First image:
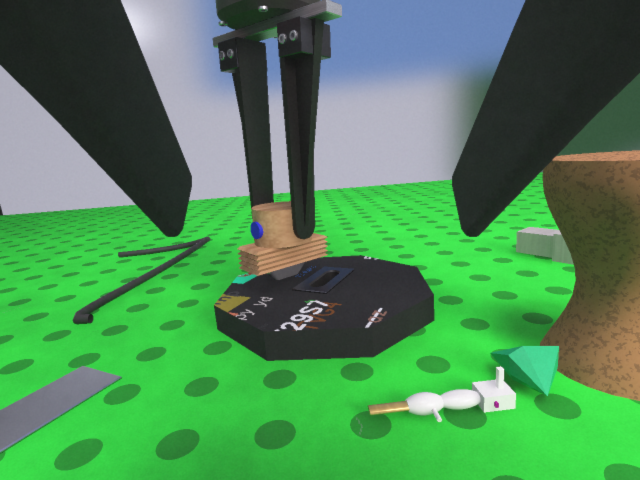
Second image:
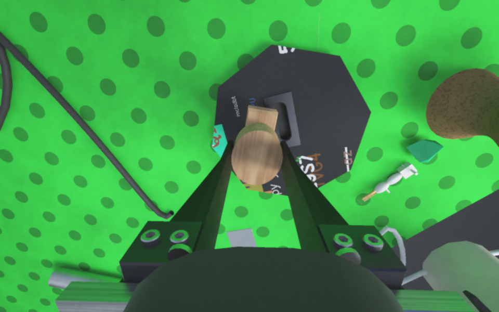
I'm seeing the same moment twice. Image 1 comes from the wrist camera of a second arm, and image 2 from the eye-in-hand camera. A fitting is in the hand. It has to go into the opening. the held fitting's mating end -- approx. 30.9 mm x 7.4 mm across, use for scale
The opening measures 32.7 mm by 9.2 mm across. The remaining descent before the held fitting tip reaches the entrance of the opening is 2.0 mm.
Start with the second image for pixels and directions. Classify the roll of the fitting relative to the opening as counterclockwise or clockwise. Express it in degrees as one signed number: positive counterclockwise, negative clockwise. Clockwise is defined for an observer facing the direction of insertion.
-23
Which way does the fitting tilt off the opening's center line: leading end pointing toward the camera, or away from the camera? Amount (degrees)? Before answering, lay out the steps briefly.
Leading end at (256, 138)
30 mm back along its center line: (256, 149)
If it were straight, that would be at (255, 150)
The difference has a component of 0.1 px toward the camera
At about 1.25 px/mm, that's 0.1 / 1.25 = 0.1 mm
Its back end leans asin(0.1 / 30) = 0° that way
So: 0 deg
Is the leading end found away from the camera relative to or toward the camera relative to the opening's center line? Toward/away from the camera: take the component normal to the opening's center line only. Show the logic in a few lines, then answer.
The second image: leading end at (256, 138), opening at (282, 122)
The first image: leading end at (286, 276), opening at (325, 278)
Let g be the gap along the axis, d the offset away from the second image's camera, and s the offset to the right in the second image
s ≈ -23.8 mm
In the second image it looks 5.3 mm out along the axis: 0.24 g + 0.94 d + 0.24 s = 5.3
In the first image it looks 3.1 mm out along the axis: 0.95 g - 0.27 d - 0.18 s = 3.1
Solving: g = 1.9 mm, d = 11.2 mm
So: Away
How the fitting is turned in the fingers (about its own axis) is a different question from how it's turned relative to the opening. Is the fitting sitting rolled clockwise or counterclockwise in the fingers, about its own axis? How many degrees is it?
Clockwise, 8 deg
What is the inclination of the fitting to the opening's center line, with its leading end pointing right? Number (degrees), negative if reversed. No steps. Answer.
-2
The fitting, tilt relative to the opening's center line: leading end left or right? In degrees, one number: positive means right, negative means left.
-2
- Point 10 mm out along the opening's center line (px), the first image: (323, 263)
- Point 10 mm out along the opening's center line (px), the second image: (283, 125)
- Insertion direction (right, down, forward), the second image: [0.06, -0.36, 0.93]
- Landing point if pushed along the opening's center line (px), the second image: (256, 137)
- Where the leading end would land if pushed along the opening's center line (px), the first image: (286, 279)
